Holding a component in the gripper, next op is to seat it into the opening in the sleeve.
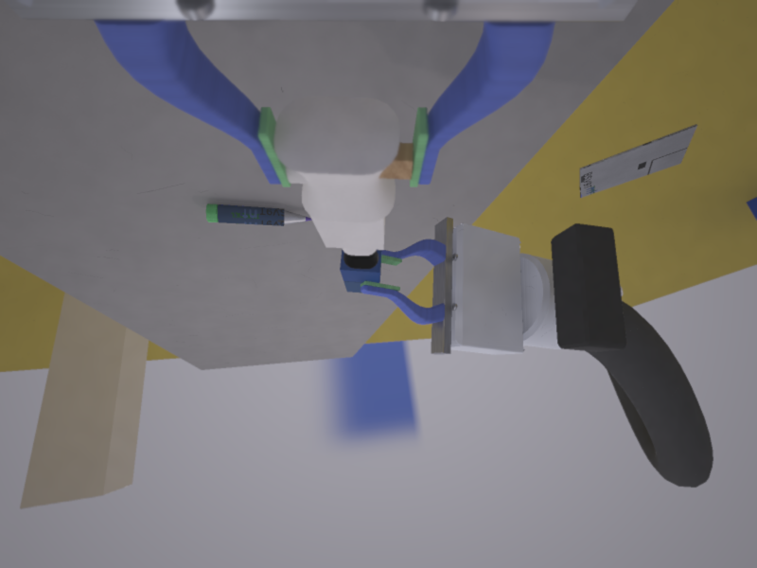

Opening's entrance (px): x=361, y=257
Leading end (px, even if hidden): x=359, y=244
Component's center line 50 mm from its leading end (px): x=350, y=199
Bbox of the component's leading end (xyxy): [342, 233, 376, 255]
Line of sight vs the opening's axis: 20°
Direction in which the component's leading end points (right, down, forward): [0.01, 0.21, 0.98]
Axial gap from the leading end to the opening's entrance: 19.1 mm
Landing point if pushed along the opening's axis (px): x=361, y=257
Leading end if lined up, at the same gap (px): x=359, y=244
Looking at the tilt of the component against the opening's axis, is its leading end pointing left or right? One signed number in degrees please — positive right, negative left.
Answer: 1
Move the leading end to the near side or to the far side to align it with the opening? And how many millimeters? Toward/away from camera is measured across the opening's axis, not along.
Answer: Near side, 0.2 mm
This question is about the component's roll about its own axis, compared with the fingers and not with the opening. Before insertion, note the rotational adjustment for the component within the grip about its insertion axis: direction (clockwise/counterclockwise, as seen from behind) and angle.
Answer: Counterclockwise, 3°
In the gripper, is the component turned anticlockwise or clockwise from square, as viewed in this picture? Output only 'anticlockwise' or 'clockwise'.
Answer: clockwise
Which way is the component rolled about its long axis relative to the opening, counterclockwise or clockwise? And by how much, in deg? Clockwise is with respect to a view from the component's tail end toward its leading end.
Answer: Counterclockwise, 1°
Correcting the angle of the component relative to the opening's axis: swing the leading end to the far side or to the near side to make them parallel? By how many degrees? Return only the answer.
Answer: Near side, 3°
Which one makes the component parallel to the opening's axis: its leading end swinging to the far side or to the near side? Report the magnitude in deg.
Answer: Near side, 3°
